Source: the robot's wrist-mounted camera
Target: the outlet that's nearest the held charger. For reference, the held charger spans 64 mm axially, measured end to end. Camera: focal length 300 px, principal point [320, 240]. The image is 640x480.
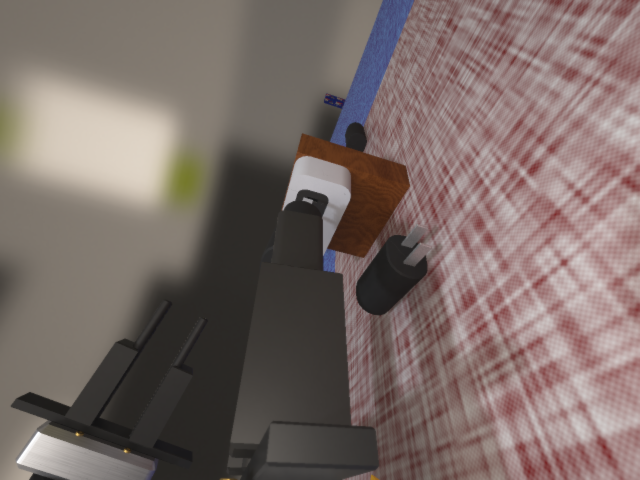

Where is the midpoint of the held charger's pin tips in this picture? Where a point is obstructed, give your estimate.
[305, 207]
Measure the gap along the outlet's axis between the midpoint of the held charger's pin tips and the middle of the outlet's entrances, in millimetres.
8.2 mm
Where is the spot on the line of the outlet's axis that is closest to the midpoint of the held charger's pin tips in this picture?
[308, 214]
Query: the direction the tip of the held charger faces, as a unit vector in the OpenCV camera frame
[0.13, -0.57, 0.81]
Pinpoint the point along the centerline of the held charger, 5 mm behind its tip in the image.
[304, 211]
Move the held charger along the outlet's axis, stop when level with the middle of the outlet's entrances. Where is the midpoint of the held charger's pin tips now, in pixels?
[307, 199]
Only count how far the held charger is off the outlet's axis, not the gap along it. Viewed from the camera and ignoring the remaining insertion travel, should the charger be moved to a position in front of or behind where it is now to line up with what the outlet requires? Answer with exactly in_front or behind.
behind
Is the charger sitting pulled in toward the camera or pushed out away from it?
Pulled in toward the camera, 5.5 mm.
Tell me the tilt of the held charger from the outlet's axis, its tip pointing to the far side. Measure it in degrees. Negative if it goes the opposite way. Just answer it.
+11
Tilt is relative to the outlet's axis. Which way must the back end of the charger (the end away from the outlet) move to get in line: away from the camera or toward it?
Away from the camera
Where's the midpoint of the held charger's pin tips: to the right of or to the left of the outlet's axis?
Left
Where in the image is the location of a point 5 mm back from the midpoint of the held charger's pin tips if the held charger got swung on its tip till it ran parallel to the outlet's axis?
[305, 212]
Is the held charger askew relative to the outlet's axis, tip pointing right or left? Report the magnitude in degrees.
Right, 5°
